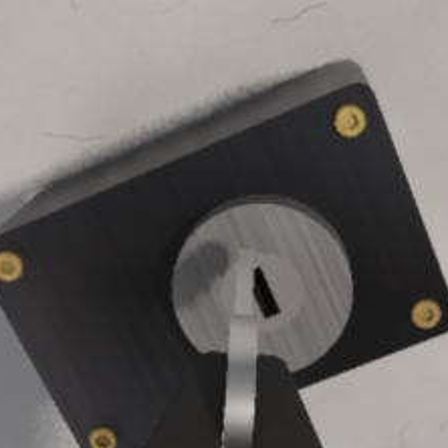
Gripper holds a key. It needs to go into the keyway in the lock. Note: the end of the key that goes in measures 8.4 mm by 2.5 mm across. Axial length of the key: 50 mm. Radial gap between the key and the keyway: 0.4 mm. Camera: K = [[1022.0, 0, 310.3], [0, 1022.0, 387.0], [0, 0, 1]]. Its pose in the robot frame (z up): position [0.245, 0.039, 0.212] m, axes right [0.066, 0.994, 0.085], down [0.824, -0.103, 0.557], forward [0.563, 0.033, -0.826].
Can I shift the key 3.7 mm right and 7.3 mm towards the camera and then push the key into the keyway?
No. That move goes the wrong way. Swing the key's rear end 4 degrees left and 11 degrees towards the camera, pivoting on its tip. Roll it 28 degrees counterclockwise, as seen from its rear end. Move the key 3.7 mm right and 7.3 mm away from the camera. Then guide it straight in.
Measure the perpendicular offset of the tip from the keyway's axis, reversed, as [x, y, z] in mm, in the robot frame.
[7.8, 1.7, 1.7]
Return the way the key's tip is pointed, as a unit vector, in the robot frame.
[-0.01, 0.05, -1.00]
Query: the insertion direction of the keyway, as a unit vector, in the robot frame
[0.20, 0.07, -0.98]
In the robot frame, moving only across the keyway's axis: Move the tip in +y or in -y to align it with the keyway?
+y
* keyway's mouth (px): (262, 292)
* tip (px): (244, 263)
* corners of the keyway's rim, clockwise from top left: (243, 272), (260, 265), (281, 312), (264, 319)
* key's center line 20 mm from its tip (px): (242, 327)
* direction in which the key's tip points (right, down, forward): [-0.03, -0.57, 0.82]
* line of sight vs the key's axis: 28 degrees
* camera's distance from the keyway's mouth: 17.9 cm
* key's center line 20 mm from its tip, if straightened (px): (237, 301)
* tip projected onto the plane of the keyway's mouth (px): (247, 249)
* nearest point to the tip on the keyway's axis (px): (260, 309)
